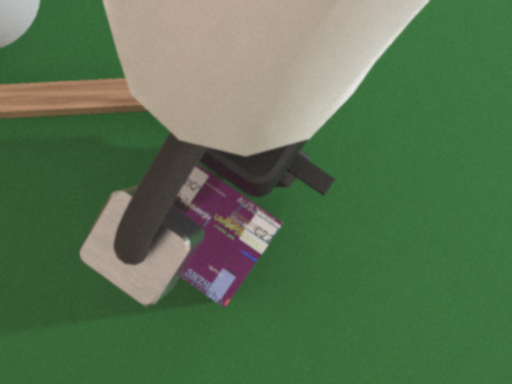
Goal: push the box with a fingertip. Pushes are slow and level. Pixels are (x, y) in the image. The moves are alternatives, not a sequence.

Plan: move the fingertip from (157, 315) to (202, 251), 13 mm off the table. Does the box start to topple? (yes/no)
no

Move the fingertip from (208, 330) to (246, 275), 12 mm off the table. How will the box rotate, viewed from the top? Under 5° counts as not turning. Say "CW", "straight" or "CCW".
CCW

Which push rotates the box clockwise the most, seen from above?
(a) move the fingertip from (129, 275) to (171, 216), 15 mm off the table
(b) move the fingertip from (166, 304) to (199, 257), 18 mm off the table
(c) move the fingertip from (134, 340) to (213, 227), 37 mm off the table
(a)

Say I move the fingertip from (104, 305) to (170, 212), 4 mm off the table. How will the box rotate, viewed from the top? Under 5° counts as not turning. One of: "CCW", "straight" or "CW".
CW

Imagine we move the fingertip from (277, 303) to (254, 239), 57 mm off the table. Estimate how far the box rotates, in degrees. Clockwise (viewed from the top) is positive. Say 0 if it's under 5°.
-13

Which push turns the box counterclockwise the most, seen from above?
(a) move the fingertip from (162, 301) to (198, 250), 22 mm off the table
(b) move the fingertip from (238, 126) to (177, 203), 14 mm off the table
(b)
